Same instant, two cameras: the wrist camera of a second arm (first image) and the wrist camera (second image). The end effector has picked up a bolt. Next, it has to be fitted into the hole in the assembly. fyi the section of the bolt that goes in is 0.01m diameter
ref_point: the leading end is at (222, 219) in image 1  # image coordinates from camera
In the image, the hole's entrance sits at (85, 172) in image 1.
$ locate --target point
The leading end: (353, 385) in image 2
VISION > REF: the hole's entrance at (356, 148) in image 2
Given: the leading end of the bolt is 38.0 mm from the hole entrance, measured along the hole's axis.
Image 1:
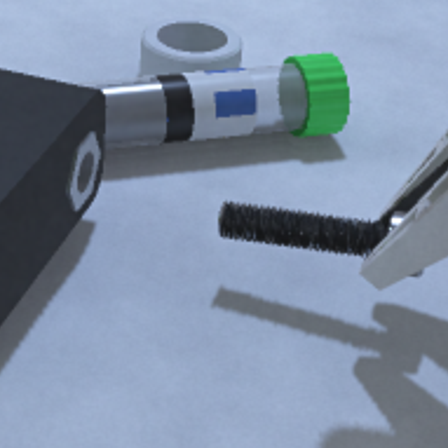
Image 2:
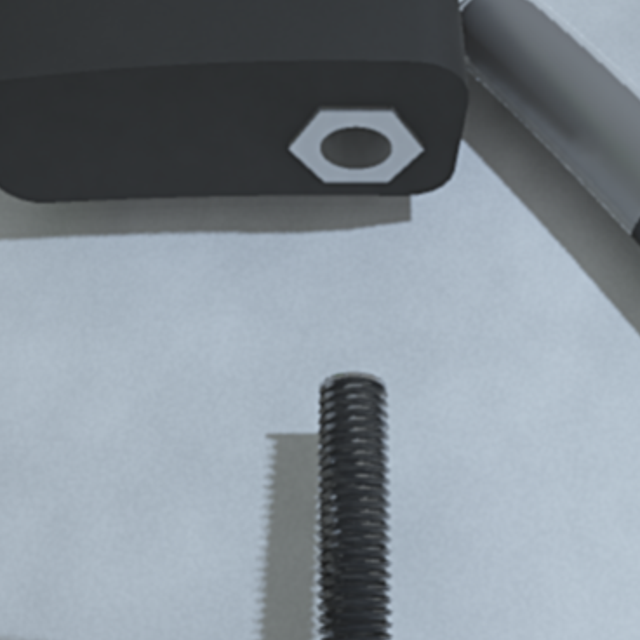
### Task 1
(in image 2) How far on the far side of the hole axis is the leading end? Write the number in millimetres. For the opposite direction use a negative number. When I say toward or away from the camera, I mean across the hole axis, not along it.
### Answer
4.4
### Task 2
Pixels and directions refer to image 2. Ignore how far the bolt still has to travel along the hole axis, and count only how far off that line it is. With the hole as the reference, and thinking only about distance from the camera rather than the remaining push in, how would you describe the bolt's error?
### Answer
Further from the camera than the target
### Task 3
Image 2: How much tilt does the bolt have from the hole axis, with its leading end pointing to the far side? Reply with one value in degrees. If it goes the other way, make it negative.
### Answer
6
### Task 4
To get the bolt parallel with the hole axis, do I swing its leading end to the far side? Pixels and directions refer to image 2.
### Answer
no
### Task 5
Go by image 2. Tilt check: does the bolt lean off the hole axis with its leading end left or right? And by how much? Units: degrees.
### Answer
left, 1°
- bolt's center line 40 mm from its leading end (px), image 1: (379, 240)
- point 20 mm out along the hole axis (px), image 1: (157, 188)
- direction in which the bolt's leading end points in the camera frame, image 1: [-0.95, -0.10, 0.29]
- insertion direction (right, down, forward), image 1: [-0.95, -0.20, 0.26]
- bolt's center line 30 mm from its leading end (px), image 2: (354, 597)
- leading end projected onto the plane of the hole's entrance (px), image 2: (355, 165)
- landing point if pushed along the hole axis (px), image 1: (84, 186)
